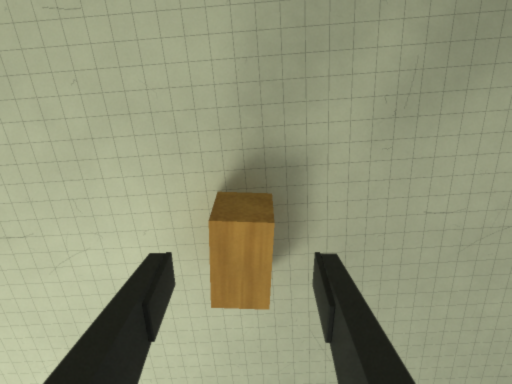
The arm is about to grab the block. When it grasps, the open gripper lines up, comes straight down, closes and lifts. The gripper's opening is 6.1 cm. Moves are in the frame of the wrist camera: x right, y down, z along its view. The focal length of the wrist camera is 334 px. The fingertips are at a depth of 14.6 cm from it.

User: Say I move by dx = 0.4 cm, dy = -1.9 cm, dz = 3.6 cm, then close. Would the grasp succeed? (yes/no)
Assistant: yes
